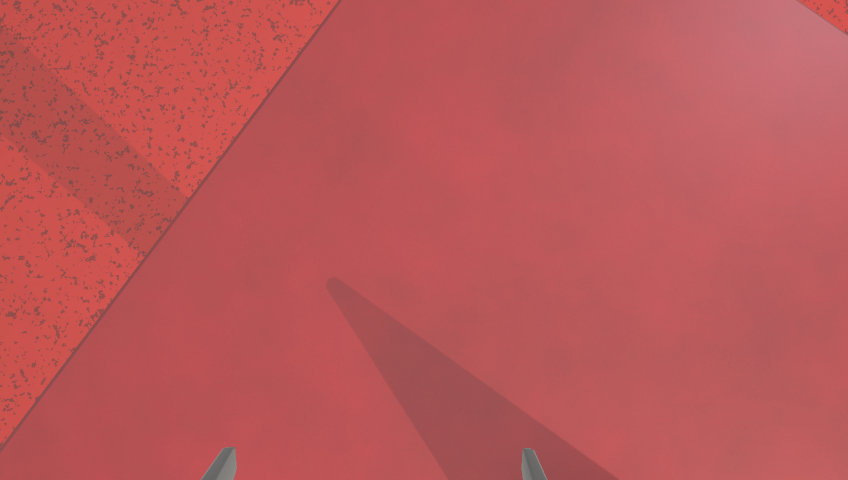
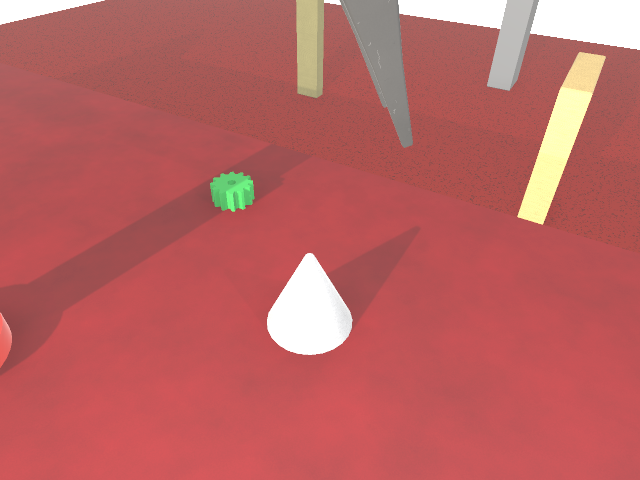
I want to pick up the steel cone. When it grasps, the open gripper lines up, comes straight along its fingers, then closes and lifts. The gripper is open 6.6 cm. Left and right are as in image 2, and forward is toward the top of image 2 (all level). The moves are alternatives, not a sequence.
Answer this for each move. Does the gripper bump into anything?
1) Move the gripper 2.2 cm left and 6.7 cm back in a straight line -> No
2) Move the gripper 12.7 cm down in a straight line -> Yes
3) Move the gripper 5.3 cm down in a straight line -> No
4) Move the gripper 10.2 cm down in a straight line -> No
